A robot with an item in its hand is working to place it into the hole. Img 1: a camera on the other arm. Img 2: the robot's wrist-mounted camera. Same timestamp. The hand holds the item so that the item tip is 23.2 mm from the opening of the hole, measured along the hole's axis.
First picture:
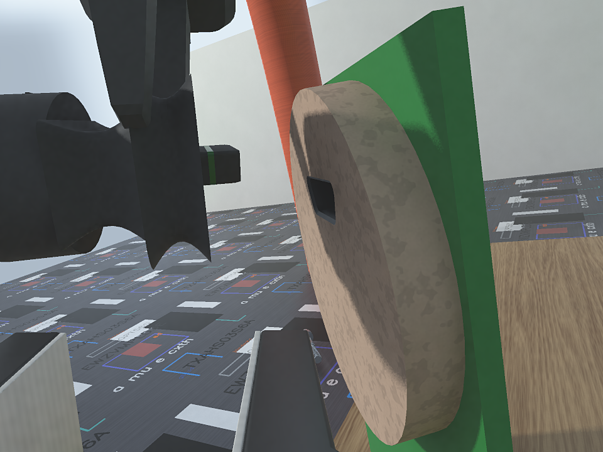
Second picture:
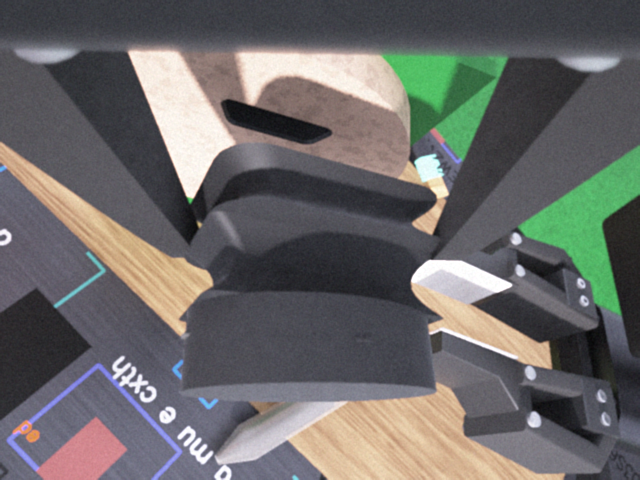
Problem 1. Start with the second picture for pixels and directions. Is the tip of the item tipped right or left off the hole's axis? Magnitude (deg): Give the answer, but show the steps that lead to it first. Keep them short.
Tip at (311, 177)
50 mm back along its center line: (316, 369)
If it were straight, that would be at (295, 371)
The difference has a component of 19.0 px right
At about 4.39 px/mm, that's 19.0 / 4.39 = 4.3 mm
Its back end leans asin(4.3 / 50) = 5° that way, so its tip points left
Answer: left, 5 deg
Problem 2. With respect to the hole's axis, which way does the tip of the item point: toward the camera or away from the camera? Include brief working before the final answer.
If it were straight, the item would be seen about 63° from end-on
It's seen about 58° from end-on
Its back end leans 63 - 58 = 5° toward the camera, so its tip points away from the camera
Answer: away
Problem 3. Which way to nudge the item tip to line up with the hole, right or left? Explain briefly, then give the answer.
Tip at (311, 177), hole at (275, 125)
Gap along the axis ≈ 23.2 mm
Pushed straight in, it lands at (317, 104)
Its miss has a component of 39.9 px right
Scale that way ≈ 3.37 px/mm
Offset = 39.9 / 3.37 = 11.8 mm
Answer: left
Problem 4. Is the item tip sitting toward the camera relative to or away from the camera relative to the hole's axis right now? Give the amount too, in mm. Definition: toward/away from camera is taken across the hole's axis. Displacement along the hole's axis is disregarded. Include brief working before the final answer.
The second picture: tip at (311, 177), hole at (275, 125)
The first picture: tip at (235, 162), hole at (320, 198)
Let g be the gap along the axis, d the offset away from the second picture's camera, and s the offset to the right in the second picture
s ≈ 11.8 mm
In the second picture it looks 12.1 mm out along the axis: 0.84 g + 0.54 d - 0.03 s = 12.1
In the first picture it looks -14.8 mm across the axis (down is positive): 0.99 d - 0.15 s = -14.8
Solving: g = 23.3 mm, d = -13.2 mm
Answer: toward, 13.2 mm
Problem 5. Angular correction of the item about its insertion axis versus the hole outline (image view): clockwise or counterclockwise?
counterclockwise
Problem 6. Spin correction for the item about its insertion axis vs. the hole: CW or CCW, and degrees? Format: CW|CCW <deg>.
CCW 4
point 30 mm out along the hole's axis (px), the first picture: (223, 220)
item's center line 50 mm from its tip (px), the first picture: (32, 176)
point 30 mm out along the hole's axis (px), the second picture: (264, 214)
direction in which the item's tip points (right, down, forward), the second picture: [-0.03, -0.91, 0.41]
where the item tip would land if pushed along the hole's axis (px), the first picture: (316, 145)
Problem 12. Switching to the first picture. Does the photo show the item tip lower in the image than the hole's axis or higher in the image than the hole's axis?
higher
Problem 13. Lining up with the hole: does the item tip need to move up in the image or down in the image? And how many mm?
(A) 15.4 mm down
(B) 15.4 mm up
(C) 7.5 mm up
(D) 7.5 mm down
A
